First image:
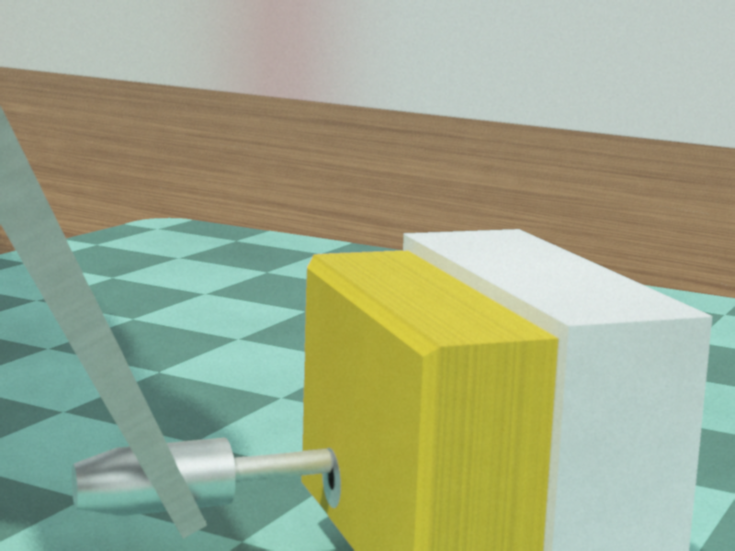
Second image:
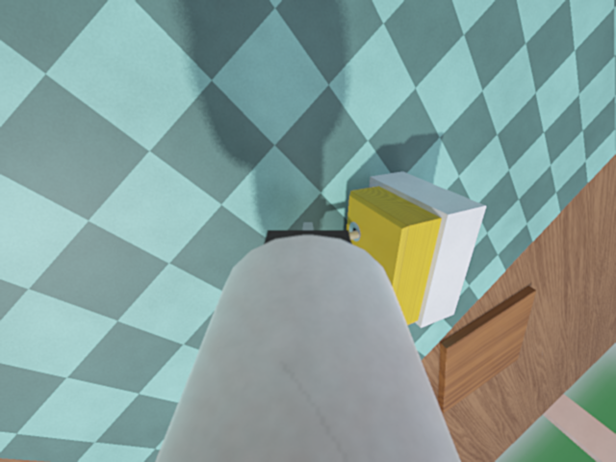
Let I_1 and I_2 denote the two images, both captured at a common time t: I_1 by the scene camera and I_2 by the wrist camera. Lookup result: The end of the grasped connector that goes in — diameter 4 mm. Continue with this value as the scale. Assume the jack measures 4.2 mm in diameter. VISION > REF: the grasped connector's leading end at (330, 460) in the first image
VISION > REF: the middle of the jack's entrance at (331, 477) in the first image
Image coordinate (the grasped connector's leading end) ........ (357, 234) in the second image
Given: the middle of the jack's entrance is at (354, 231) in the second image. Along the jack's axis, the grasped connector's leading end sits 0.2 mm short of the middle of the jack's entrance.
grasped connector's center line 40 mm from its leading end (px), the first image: (91, 484)
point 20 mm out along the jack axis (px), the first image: (215, 489)
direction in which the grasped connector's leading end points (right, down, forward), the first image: [0.94, -0.05, 0.34]
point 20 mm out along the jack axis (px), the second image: (320, 239)
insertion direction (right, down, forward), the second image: [0.90, -0.19, 0.39]
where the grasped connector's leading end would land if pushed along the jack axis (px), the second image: (358, 234)
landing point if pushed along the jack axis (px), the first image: (331, 460)

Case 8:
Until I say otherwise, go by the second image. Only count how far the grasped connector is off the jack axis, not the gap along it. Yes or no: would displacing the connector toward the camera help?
No

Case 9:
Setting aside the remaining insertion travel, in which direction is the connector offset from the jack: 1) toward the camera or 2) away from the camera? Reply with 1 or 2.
1
